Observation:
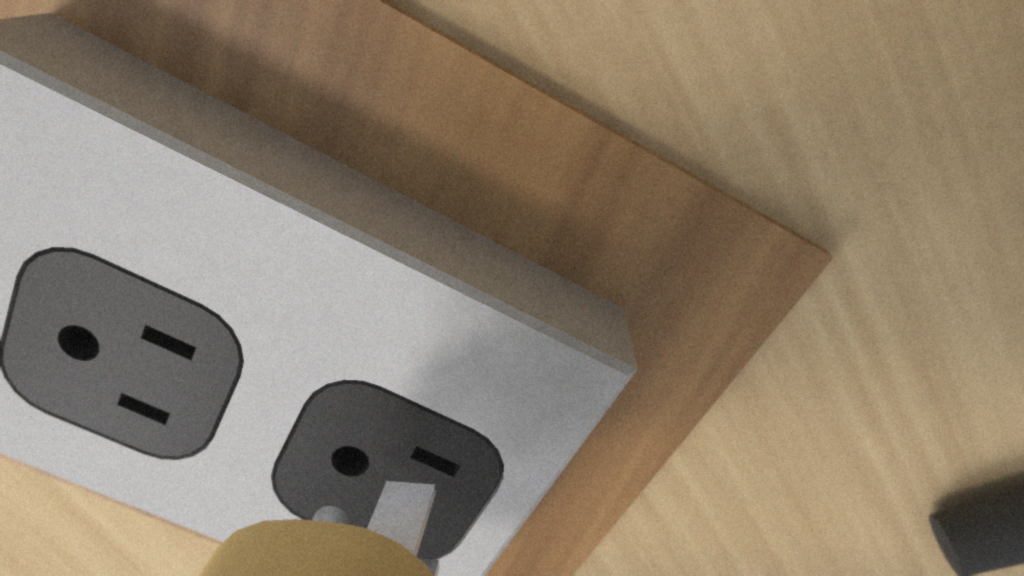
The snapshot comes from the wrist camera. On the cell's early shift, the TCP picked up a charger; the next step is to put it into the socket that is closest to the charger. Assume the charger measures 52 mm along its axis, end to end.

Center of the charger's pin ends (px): (376, 520)
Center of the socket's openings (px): (386, 477)
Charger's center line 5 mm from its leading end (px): (365, 548)
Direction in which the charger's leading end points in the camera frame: [0.11, -0.41, 0.91]
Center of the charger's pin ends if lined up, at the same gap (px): (369, 535)
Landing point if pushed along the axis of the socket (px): (393, 463)
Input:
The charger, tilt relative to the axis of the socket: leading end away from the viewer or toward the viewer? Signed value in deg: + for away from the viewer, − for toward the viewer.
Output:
0
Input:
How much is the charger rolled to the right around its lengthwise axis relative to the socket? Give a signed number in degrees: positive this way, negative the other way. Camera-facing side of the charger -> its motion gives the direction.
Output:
-28
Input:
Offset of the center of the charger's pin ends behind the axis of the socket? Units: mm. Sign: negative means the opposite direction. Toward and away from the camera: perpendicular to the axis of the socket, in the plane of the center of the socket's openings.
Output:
-2.9
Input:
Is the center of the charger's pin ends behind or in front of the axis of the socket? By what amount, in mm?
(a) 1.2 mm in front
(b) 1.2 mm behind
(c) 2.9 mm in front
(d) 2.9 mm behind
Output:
c
